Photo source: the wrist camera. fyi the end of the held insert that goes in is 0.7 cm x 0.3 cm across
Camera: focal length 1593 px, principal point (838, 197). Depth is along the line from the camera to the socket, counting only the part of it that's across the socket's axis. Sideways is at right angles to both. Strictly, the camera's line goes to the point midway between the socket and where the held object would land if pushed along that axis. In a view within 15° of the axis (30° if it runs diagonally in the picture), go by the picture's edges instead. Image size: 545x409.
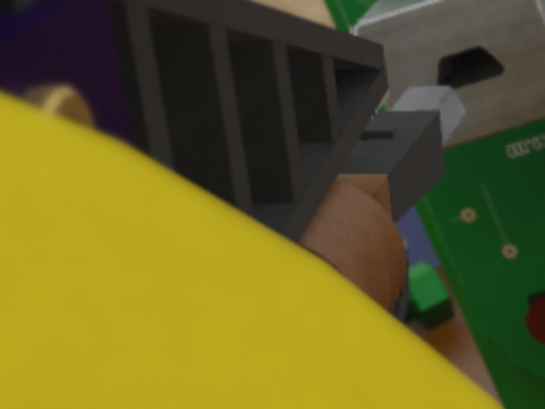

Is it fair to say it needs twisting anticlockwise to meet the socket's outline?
Yes
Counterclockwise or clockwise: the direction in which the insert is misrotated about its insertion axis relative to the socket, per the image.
clockwise
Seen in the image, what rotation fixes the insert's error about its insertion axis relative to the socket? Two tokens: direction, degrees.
anticlockwise 17
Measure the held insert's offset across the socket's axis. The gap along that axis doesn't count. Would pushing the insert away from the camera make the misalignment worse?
Yes
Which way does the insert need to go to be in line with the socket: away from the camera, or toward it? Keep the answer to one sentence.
It needs to go toward the camera.
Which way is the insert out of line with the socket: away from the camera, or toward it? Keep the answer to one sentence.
It is out of line away from the camera.
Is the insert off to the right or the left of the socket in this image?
The left
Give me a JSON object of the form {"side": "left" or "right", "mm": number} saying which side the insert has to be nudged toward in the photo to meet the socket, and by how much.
{"side": "right", "mm": 1.4}
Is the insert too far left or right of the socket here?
left
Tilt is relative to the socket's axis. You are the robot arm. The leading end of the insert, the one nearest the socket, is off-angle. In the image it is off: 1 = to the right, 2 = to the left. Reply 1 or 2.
1
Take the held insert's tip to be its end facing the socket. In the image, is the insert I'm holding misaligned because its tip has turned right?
Yes
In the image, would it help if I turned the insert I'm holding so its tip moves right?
No
